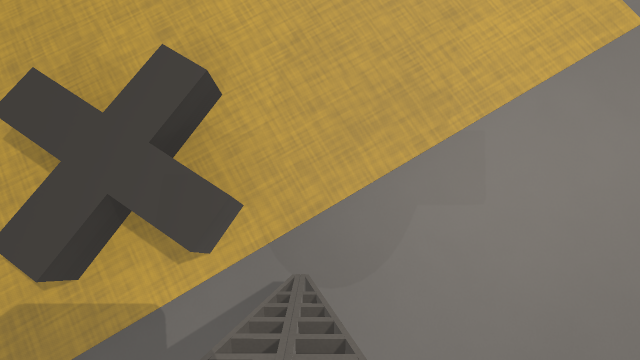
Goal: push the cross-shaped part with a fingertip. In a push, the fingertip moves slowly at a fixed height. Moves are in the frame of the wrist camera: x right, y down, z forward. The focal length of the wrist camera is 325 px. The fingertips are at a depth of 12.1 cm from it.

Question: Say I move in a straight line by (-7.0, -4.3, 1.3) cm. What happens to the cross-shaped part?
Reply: It slides along with almost no turn.
